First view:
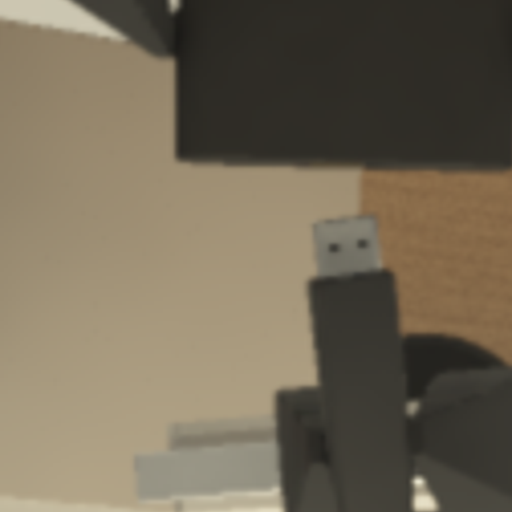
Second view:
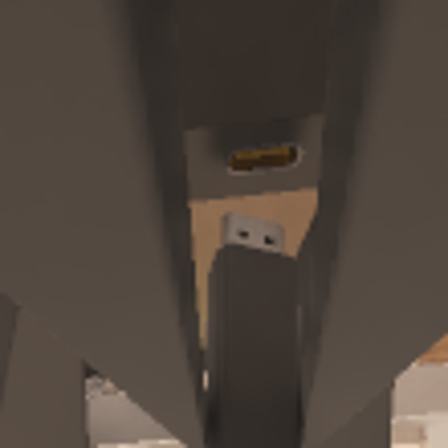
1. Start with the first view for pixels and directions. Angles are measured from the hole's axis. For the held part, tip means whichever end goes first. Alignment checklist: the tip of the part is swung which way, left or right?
left
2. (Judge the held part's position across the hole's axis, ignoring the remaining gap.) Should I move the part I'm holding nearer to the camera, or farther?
I should move it farther.
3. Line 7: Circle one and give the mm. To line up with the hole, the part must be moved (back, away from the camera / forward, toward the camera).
Back, away from the camera, 3 mm
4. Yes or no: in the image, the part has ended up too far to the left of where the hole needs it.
No
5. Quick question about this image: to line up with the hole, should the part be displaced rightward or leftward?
It should be displaced leftward.
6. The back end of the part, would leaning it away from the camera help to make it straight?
No
